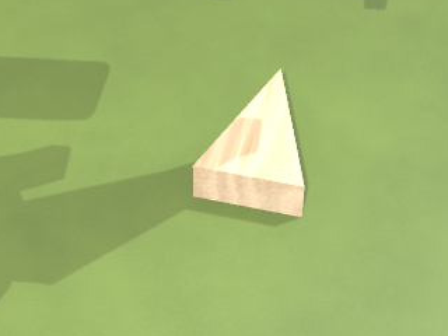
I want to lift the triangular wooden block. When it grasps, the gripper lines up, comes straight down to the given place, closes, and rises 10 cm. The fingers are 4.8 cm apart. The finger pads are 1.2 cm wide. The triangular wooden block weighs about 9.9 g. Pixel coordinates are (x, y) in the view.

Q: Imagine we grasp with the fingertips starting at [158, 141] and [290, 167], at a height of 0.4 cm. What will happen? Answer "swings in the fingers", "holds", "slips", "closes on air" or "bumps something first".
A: bumps something first
